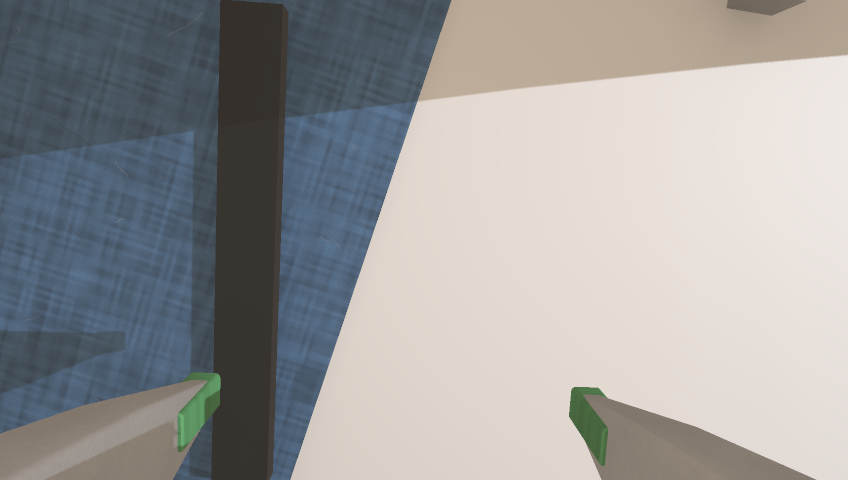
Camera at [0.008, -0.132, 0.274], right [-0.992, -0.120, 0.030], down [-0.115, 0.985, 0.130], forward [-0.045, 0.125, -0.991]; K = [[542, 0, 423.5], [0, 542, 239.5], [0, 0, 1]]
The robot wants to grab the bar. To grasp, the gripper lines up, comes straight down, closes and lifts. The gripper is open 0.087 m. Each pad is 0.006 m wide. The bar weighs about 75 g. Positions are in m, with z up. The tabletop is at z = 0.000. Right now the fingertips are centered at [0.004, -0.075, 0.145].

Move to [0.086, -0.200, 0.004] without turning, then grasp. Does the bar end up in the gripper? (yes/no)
yes

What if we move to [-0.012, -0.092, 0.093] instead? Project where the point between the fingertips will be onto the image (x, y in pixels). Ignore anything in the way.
[451, 291]

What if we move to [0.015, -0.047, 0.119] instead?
[350, 445]
